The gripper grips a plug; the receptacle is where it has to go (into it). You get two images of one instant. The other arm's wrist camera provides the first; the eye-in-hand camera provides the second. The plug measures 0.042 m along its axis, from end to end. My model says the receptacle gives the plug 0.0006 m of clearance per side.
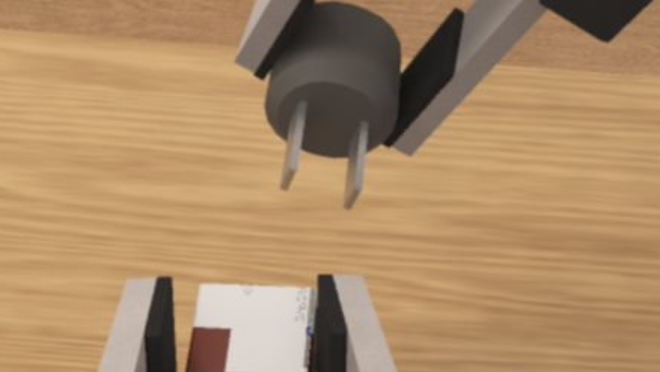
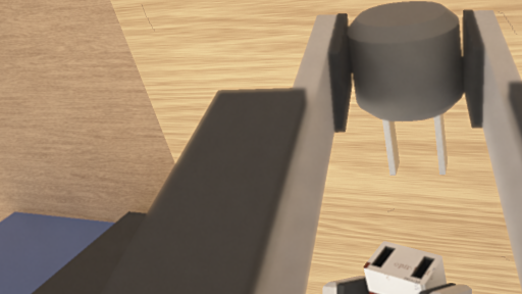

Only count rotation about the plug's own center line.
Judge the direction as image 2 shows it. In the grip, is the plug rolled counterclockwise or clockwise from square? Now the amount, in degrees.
9° clockwise
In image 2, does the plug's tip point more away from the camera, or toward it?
Away
